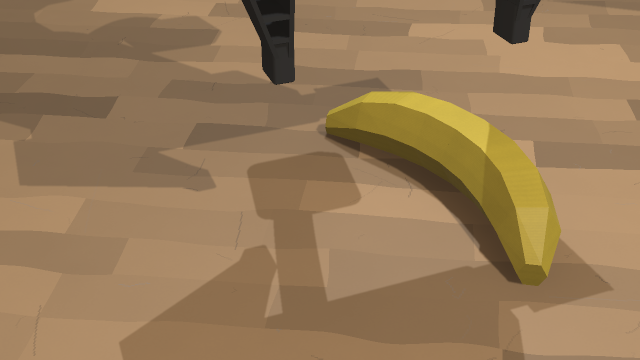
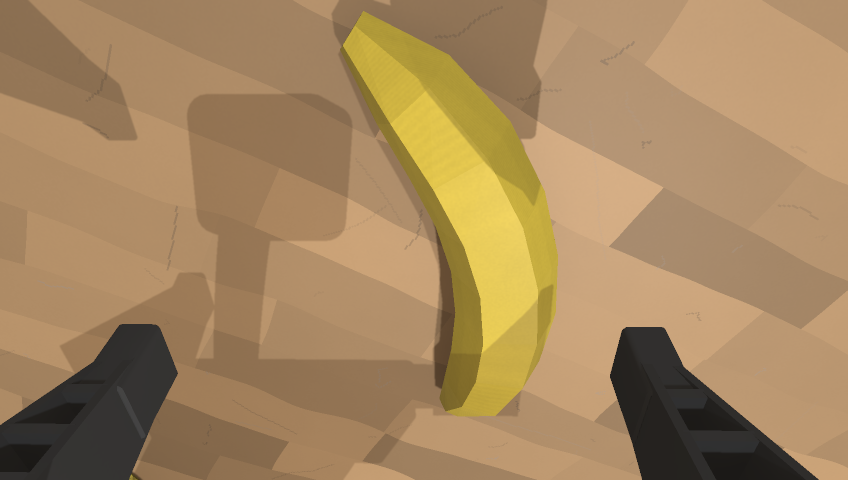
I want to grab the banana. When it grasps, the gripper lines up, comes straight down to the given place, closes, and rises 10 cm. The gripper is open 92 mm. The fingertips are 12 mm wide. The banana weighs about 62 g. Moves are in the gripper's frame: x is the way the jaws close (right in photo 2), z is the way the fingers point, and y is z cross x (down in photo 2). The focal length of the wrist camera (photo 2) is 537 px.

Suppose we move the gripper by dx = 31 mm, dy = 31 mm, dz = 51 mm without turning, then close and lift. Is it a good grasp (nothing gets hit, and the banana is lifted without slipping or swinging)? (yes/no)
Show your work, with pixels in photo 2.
Open fingertips: (359, 303) and (652, 304)
Their height above the table: 7 mm
Way in: clear.
The fingers overlap it by 19 mm from their tips.
Width at the pads: 30 mm
Once gripped, the pads press on it head-on.
Weight: about 62 g
Center of mass: (481, 264), 20 mm horizontally from the middle of where it's gripped
The pads can hold that.
Answer: yes

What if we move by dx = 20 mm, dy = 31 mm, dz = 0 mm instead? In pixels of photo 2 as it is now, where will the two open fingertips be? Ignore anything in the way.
(290, 442) and (677, 447)

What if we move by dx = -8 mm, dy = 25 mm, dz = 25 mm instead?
(203, 347) and (540, 349)

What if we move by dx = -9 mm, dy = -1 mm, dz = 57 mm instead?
(218, 204) and (530, 204)

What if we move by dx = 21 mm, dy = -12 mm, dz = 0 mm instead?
(257, 306) and (736, 308)

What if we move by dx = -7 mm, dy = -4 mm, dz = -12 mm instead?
(97, 382) and (595, 386)
